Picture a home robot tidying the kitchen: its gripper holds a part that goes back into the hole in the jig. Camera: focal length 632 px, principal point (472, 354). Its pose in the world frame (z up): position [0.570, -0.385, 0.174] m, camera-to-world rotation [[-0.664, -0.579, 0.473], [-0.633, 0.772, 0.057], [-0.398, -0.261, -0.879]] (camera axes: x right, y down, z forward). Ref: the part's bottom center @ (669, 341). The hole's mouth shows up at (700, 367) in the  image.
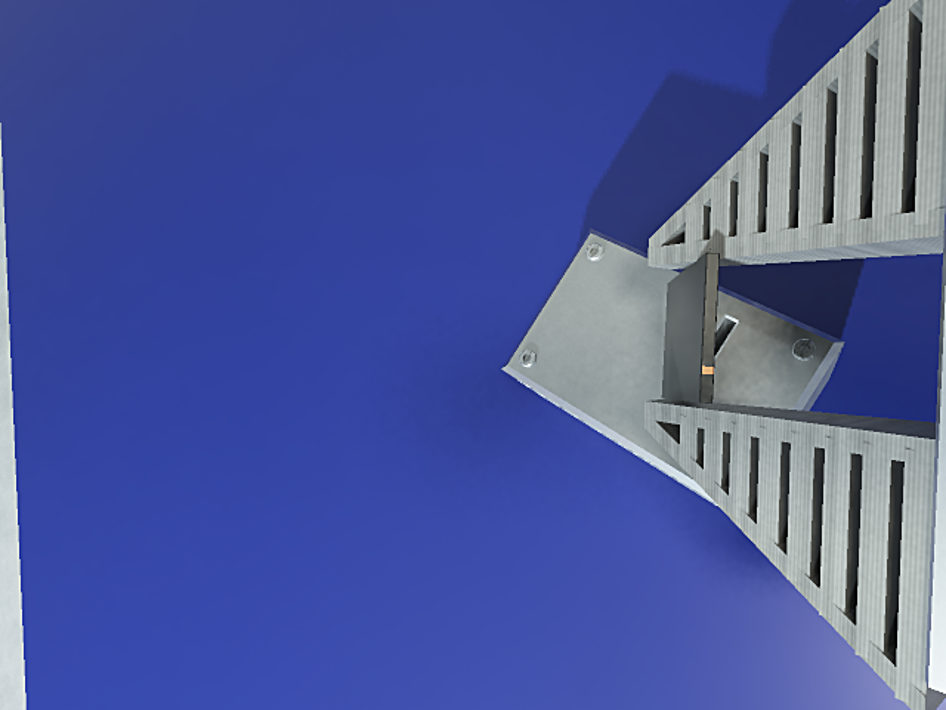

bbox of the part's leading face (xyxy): [661, 283, 677, 399]
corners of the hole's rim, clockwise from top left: (725, 316), (736, 321), (675, 417), (665, 412)
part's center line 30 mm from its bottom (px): (706, 328)
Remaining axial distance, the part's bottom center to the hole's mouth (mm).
Hard to tell when looking along the axis: about 0 to 12 mm. A side view would help.
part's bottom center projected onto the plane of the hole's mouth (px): (674, 351)
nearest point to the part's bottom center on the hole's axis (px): (697, 357)
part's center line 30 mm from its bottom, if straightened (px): (647, 290)
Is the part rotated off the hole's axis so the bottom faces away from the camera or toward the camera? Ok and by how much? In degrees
away, 18.0°
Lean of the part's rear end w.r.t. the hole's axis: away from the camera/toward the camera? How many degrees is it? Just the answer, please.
toward, 18.0°
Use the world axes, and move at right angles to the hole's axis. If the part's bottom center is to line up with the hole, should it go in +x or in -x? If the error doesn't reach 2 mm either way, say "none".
-x
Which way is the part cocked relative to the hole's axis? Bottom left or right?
left
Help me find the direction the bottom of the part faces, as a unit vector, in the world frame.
[0.37, 0.02, -0.93]
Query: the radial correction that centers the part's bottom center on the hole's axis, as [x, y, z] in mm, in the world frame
[-6.5, -0.6, 0.0]
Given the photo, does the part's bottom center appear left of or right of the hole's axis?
left
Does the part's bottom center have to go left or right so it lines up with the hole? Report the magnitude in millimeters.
right, 4.0 mm
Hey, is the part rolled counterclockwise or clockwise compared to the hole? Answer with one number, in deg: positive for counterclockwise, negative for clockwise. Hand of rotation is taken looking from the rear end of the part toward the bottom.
28.5
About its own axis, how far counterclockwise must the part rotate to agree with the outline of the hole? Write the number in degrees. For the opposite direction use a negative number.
-28.5
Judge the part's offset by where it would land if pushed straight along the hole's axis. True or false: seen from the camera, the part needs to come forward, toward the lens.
True
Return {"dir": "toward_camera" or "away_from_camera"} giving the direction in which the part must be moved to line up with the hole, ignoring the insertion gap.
{"dir": "toward_camera"}
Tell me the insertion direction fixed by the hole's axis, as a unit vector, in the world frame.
[0.00, 0.00, -1.00]
